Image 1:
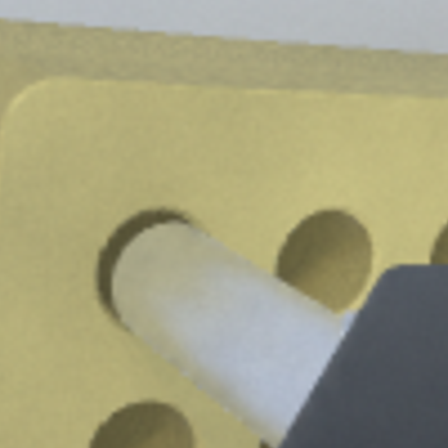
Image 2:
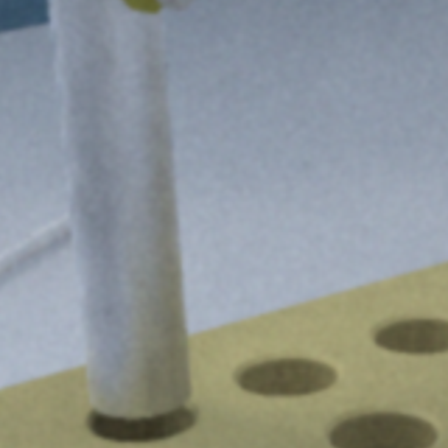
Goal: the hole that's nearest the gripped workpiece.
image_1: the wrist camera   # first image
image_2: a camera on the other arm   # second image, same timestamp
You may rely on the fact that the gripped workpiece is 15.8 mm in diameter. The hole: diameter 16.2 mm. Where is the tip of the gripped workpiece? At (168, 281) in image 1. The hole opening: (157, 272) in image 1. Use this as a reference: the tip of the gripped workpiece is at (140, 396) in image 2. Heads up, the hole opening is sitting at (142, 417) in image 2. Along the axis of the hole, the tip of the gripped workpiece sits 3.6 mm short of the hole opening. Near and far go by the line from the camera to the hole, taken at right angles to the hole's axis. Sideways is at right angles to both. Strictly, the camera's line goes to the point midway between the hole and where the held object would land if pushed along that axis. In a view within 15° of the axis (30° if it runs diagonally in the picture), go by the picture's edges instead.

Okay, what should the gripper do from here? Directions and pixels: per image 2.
It's lined up and straight, so slide it straight in.
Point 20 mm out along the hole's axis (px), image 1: (226, 324)
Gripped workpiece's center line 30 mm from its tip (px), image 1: (283, 364)
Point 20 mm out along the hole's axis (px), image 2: (131, 296)
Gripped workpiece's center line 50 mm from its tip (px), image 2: (111, 73)
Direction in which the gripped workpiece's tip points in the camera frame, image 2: [0.08, 0.87, 0.48]
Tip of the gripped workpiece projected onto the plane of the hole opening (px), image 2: (142, 417)
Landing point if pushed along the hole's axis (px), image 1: (157, 272)
